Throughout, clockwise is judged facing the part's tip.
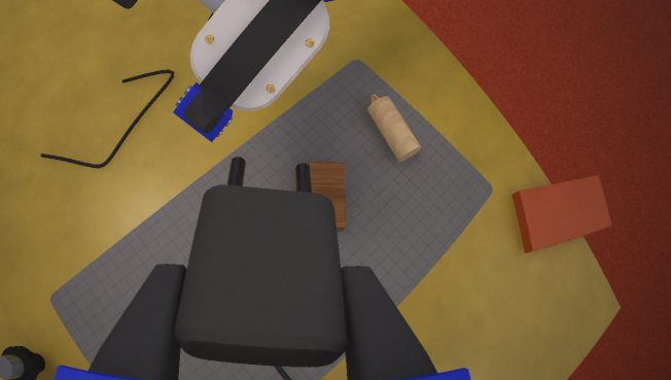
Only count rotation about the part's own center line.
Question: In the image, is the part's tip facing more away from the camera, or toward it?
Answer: away
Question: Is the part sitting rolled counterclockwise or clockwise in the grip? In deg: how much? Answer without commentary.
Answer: 4 degrees counterclockwise
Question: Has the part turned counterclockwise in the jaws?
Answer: yes
